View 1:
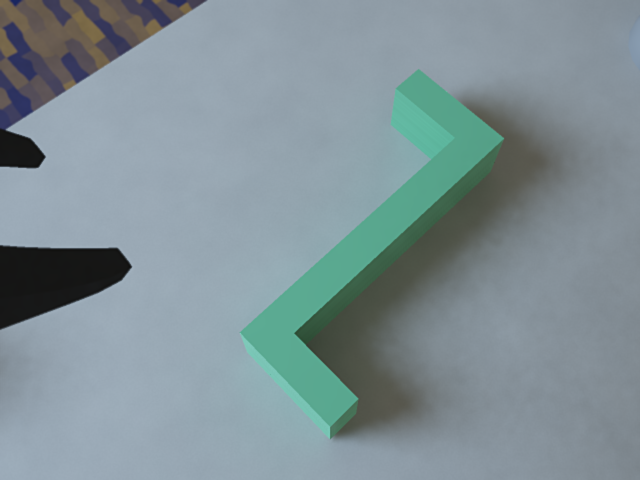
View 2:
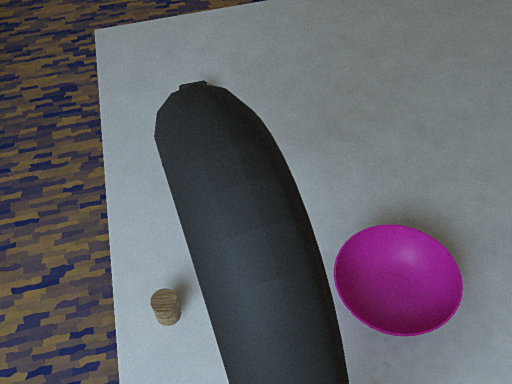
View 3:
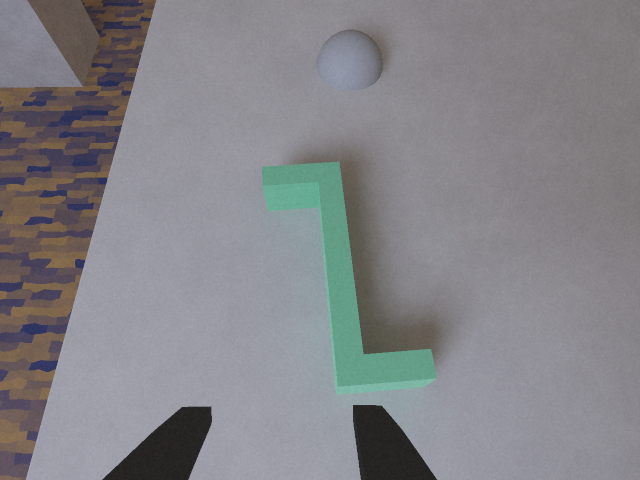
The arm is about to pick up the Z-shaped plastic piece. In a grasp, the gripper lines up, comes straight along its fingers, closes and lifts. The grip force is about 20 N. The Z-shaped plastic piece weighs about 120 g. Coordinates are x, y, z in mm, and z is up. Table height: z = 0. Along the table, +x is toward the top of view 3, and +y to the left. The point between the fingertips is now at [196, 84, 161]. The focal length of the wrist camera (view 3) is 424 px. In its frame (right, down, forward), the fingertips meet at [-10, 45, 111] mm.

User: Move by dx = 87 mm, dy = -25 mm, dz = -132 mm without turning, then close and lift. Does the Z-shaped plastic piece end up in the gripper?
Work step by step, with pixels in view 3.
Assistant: Open fingertips: [315, 283] and [374, 283]
Their height above the table: 29 mm
Way in: clear.
The fingers overlap it by 7 mm from their tips.
Width at the pads: 16 mm
Once gripped, the pads press on it about 5° from head-on.
Weight: about 120 g
Center of mass: [337, 269]
The pads can hold that.
Answer: Yes.
